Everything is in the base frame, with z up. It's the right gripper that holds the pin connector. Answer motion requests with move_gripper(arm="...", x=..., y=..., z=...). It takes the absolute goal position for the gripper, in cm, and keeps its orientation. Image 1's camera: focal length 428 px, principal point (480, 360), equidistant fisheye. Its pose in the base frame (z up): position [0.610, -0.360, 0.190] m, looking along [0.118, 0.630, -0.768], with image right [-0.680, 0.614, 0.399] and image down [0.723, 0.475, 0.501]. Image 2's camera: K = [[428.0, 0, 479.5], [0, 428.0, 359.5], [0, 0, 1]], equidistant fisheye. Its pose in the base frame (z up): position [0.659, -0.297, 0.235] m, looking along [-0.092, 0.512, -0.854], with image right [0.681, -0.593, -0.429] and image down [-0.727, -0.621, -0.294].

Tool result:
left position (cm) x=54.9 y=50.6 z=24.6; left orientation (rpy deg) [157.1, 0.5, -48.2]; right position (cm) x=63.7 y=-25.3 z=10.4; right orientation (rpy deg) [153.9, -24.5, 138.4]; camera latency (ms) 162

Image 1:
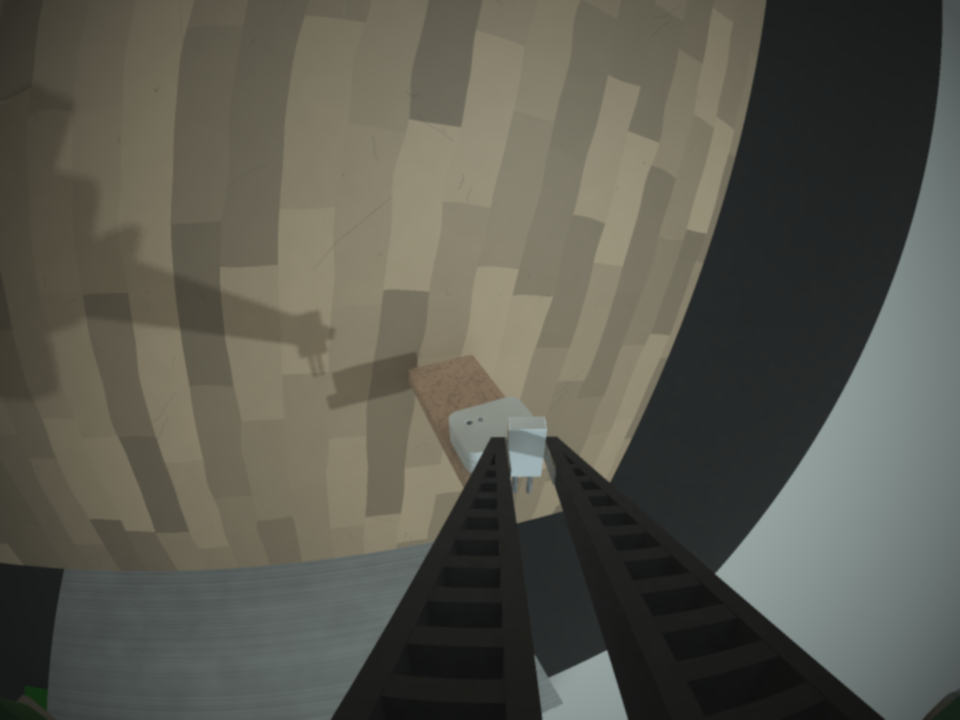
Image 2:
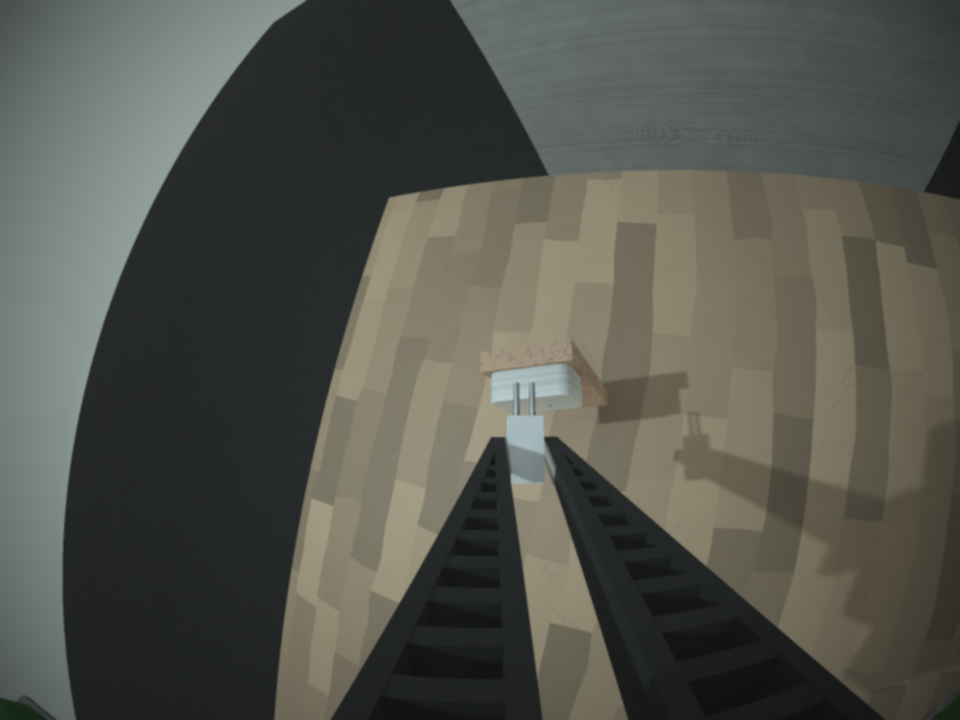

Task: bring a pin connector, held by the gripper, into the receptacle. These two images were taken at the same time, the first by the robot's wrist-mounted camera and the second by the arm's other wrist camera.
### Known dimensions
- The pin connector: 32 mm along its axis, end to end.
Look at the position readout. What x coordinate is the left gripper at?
54.9 cm

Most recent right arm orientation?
[153.9, -24.5, 138.4]
